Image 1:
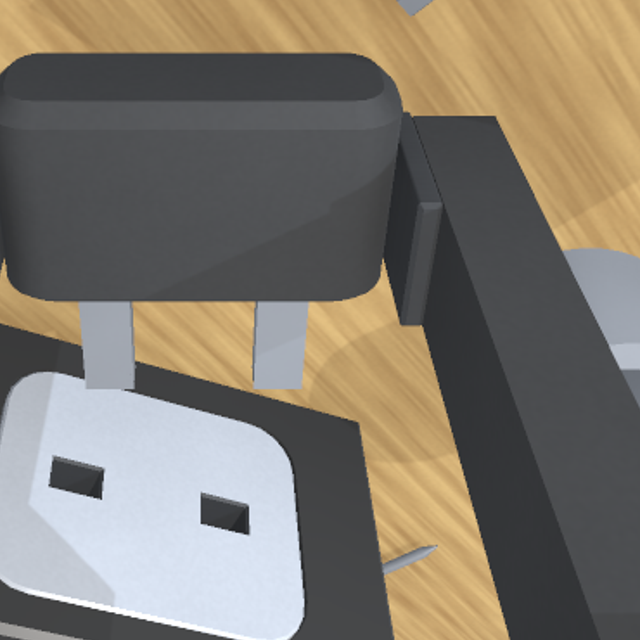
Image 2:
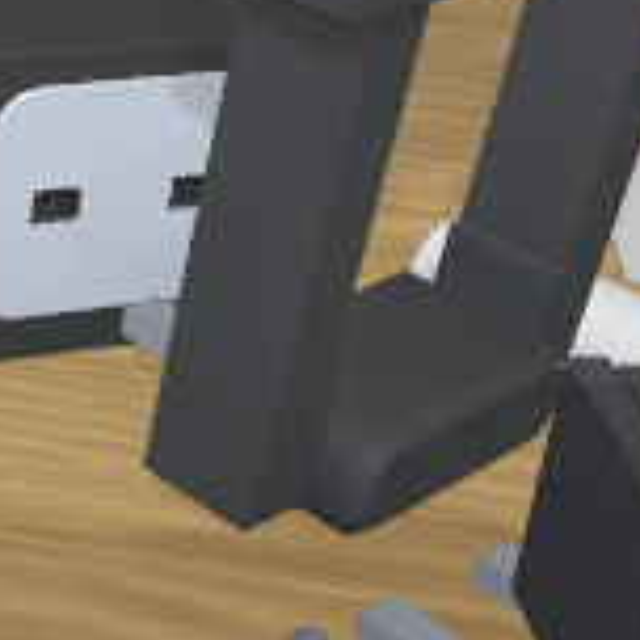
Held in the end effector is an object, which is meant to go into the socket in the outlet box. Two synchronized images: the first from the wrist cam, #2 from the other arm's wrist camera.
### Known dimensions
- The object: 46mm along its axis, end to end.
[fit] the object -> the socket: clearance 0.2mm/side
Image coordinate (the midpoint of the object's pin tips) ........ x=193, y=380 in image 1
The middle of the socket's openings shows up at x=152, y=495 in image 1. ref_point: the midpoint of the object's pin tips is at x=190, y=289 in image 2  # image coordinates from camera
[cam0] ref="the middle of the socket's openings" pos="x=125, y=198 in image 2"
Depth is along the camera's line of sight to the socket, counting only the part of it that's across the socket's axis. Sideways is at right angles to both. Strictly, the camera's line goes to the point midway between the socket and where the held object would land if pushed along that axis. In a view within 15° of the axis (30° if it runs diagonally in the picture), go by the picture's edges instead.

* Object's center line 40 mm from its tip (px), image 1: x=193, y=121
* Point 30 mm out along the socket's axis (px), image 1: x=235, y=354
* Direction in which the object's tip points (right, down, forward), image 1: [0.00, 0.83, 0.56]
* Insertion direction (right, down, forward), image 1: [-0.36, 0.75, 0.55]
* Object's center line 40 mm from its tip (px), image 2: x=429, y=425
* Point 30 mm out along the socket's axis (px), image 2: x=227, y=297
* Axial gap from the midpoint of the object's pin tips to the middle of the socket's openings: 19 mm
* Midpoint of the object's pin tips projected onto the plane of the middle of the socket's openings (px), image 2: x=128, y=227
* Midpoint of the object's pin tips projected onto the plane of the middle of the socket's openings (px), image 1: x=145, y=465
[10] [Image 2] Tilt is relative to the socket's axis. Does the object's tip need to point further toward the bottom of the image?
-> No
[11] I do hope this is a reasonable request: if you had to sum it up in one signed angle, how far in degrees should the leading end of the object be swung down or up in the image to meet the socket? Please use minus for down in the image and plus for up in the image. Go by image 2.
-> +13°
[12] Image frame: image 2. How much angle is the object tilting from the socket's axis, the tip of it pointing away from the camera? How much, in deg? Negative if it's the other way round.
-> -17
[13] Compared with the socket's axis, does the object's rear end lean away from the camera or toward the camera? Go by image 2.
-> Away
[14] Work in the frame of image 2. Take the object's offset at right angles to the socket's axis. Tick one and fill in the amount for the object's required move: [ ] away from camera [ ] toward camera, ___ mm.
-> Toward camera, 4 mm
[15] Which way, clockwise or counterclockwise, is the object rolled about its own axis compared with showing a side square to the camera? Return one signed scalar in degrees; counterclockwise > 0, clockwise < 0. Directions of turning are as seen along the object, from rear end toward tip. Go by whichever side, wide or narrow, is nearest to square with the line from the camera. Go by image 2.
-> 34
